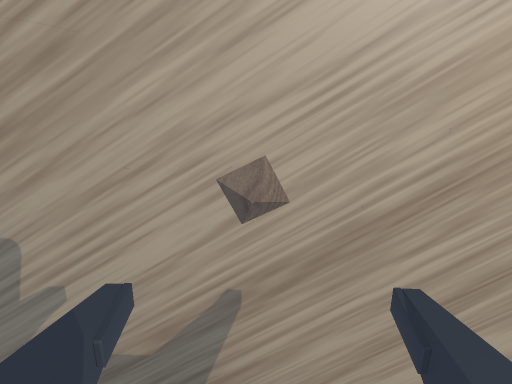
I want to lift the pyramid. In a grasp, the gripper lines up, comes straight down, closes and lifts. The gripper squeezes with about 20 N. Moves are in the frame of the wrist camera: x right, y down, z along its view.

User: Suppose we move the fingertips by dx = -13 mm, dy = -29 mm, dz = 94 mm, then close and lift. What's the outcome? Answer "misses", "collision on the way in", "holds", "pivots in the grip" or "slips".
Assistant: slips
